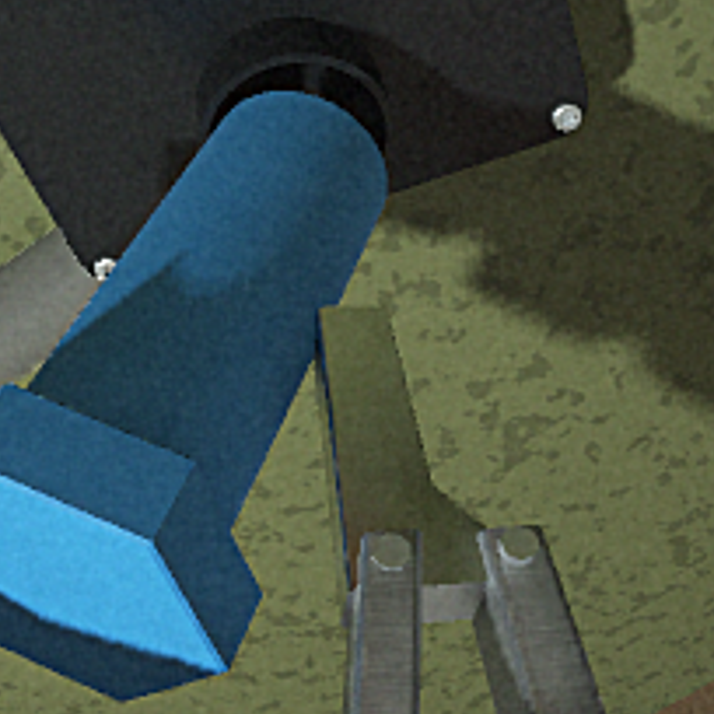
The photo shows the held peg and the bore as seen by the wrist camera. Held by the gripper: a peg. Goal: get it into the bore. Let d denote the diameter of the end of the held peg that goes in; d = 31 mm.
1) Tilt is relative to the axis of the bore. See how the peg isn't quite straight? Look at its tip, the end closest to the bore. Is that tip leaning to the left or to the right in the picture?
Right
